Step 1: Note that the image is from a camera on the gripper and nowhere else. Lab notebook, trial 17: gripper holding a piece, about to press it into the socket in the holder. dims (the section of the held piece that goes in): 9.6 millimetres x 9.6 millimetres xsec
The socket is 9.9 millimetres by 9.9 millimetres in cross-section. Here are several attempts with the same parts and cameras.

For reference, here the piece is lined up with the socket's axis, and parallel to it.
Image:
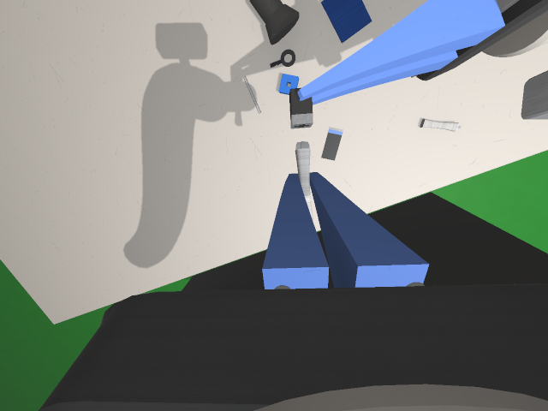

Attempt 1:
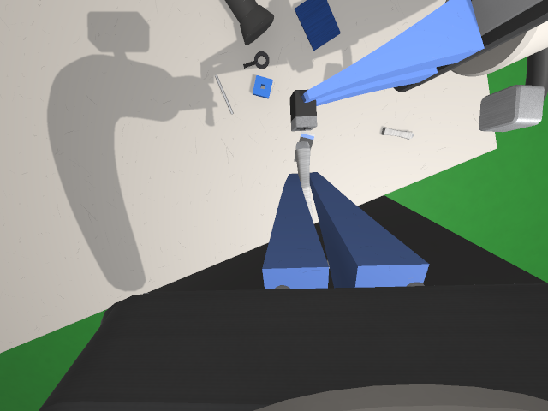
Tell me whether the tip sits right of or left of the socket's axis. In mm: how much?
1.5 mm left

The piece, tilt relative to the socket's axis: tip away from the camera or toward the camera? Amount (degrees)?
0°

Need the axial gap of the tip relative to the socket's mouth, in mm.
8.6

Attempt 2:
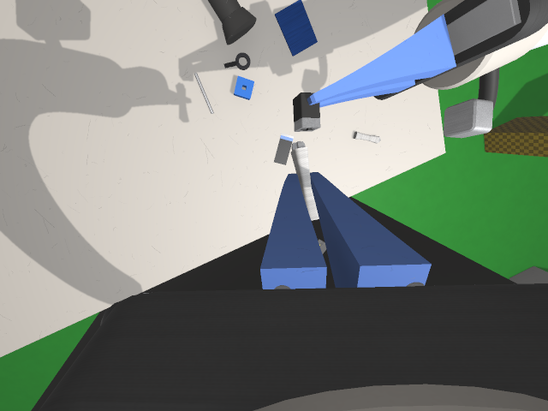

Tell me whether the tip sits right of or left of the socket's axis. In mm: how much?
7.4 mm left

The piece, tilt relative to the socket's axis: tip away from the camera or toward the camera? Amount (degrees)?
3° away

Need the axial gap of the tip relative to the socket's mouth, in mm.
9.3

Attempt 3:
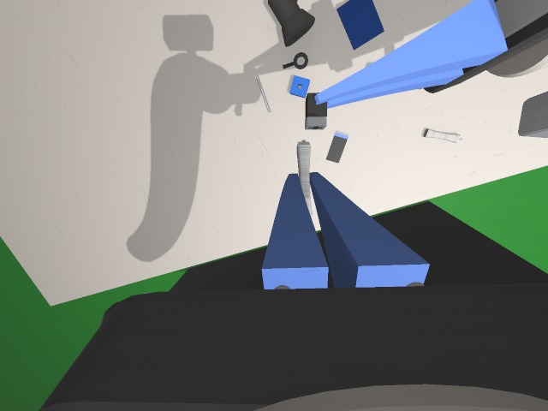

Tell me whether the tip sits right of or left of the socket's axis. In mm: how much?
8.7 mm left

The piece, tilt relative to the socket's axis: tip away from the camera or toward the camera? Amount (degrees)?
19° away

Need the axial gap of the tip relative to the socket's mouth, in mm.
11.8

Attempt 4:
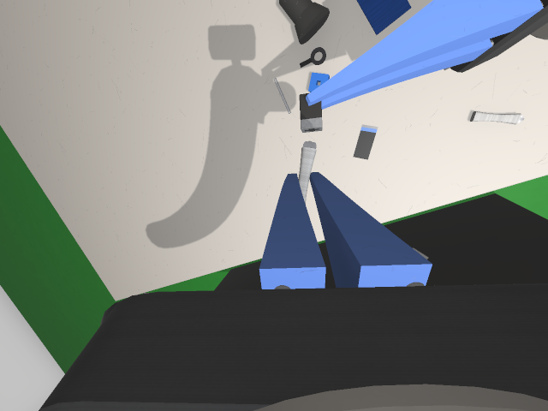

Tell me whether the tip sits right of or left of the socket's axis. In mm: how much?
1.4 mm left

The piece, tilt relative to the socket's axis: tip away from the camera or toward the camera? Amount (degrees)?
5° away

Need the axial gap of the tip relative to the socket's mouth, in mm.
8.8

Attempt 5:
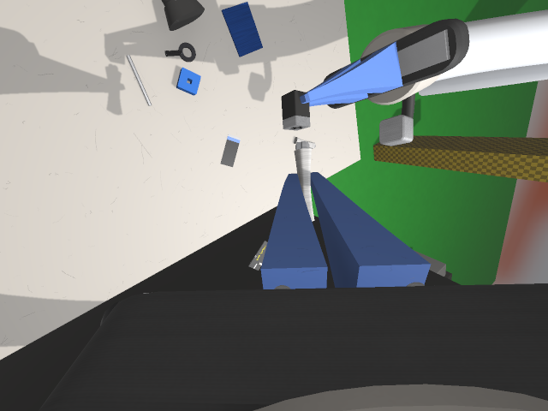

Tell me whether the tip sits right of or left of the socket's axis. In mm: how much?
3.7 mm right

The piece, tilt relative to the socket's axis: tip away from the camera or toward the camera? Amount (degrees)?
0°

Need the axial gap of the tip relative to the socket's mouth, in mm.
11.2

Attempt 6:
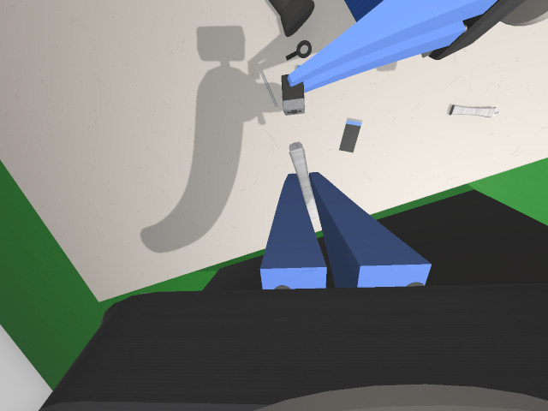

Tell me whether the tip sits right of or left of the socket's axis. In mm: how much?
0.8 mm left

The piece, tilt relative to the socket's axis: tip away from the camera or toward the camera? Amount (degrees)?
1° away

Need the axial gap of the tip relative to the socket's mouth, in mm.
22.8
